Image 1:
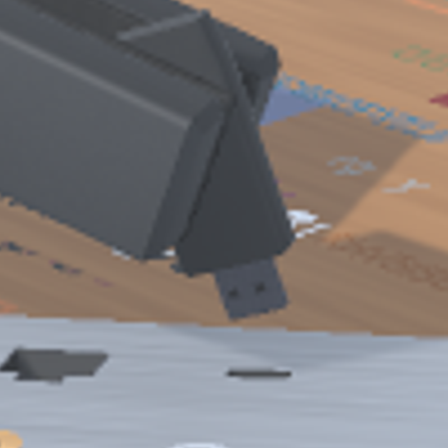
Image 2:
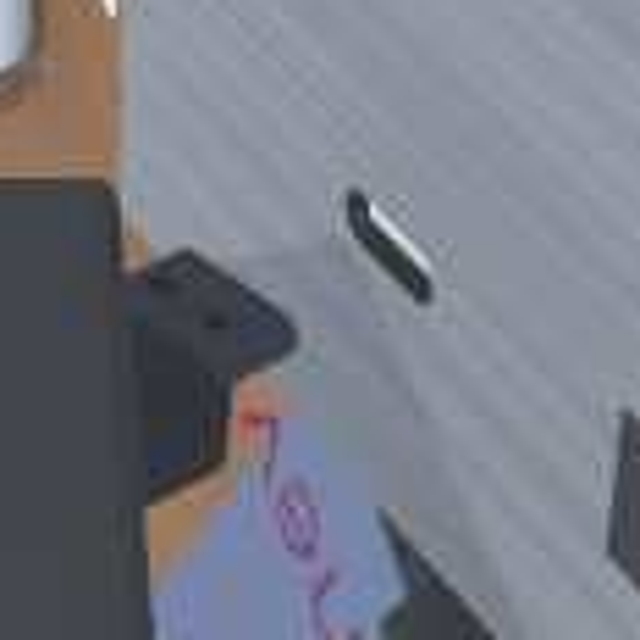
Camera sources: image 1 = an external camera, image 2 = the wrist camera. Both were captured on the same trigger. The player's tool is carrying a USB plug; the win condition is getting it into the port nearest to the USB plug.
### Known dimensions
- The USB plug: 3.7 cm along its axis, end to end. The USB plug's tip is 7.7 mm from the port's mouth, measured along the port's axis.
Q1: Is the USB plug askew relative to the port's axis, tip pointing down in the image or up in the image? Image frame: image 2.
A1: Up
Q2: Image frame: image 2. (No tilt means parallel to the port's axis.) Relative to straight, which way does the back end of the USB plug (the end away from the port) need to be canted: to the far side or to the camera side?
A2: Far side
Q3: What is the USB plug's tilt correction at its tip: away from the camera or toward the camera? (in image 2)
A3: The tip needs 14° toward the camera.
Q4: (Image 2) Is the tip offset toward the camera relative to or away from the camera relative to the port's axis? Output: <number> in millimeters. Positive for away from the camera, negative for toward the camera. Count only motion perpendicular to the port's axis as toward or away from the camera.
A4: +0.7
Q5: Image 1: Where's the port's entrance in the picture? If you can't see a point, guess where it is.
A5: [258, 374]
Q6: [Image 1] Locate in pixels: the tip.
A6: [259, 312]
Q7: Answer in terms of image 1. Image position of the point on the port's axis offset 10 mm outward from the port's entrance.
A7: [254, 297]
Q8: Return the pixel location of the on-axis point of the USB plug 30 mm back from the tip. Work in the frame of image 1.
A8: [177, 82]
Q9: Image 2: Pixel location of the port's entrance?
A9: [388, 246]
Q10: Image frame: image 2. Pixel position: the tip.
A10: [238, 299]
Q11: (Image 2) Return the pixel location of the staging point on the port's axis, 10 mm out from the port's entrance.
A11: [196, 293]
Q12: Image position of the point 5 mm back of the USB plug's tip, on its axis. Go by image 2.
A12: [159, 338]
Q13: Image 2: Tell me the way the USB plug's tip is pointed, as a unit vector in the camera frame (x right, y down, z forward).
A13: [0.77, -0.38, 0.51]
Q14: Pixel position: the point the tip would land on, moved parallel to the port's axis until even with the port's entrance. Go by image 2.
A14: [385, 263]
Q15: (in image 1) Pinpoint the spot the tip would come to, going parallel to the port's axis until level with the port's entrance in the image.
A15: [262, 370]
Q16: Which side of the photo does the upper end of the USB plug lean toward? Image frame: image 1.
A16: The left.
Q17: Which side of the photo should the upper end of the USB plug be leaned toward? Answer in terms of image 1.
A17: The right.
